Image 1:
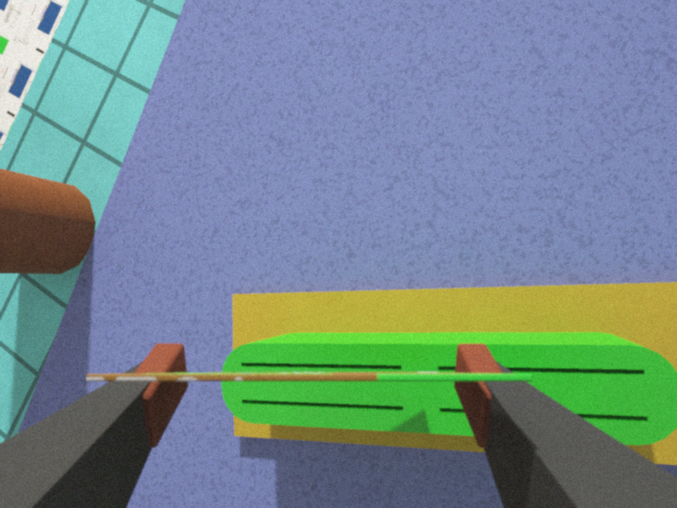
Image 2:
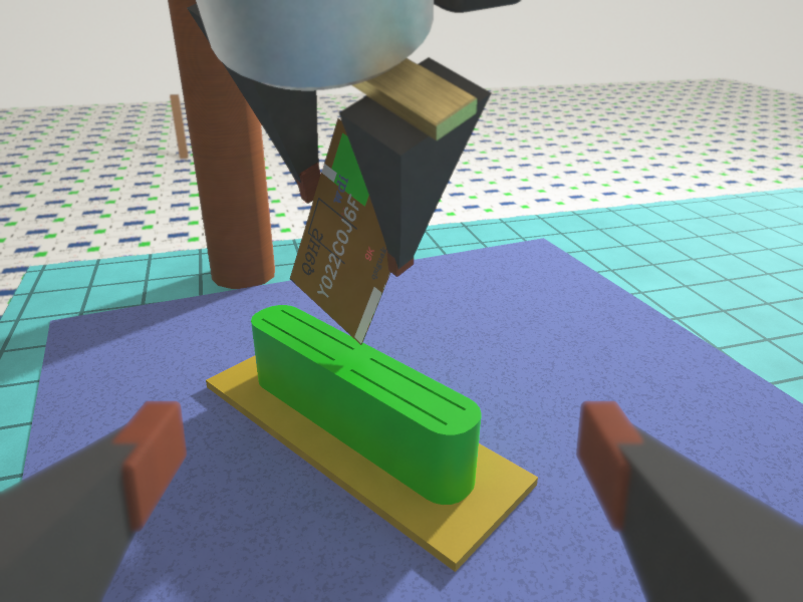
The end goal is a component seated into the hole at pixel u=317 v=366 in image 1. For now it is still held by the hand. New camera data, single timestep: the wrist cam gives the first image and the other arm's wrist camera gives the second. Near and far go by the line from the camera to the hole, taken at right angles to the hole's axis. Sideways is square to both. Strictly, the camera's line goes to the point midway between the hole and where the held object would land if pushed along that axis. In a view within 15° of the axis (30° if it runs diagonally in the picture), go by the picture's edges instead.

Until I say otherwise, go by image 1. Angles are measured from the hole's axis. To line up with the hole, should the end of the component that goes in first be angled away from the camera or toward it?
toward

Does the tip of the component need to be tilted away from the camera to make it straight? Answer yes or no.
no

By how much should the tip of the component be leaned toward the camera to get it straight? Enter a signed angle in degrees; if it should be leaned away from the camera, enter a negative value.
19°

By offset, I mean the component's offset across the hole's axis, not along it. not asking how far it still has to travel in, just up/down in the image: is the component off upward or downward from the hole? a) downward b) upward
a

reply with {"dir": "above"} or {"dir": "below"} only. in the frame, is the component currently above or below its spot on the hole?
{"dir": "below"}

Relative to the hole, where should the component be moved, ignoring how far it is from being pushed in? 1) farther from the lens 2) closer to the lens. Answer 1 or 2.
1

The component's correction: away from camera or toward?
Away from the camera.

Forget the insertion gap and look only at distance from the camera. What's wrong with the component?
Too close to the camera.
